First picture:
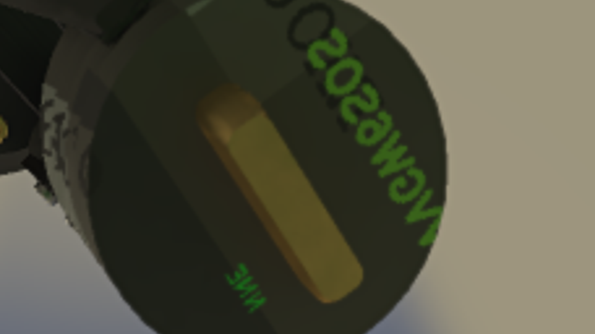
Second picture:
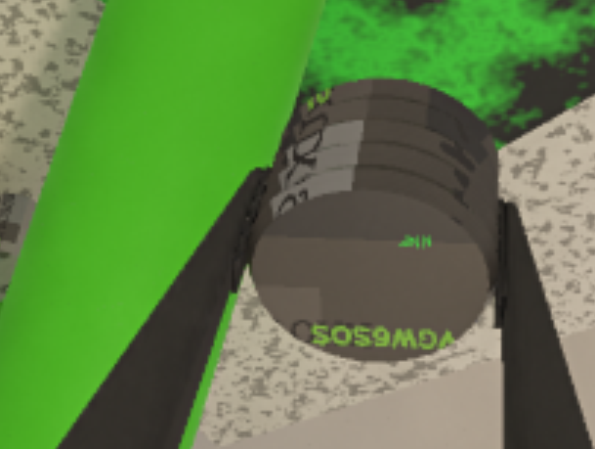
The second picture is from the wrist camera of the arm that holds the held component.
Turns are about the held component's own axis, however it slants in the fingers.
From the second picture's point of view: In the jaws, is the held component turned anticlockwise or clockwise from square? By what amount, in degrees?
7.3 degrees anticlockwise

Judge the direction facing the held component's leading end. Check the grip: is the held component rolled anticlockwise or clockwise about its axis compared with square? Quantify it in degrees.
7.3 degrees clockwise

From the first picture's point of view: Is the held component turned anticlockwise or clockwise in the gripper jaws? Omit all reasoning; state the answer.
Clockwise

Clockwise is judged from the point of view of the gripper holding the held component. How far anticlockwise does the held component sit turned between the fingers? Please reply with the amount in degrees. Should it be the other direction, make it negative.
7.3
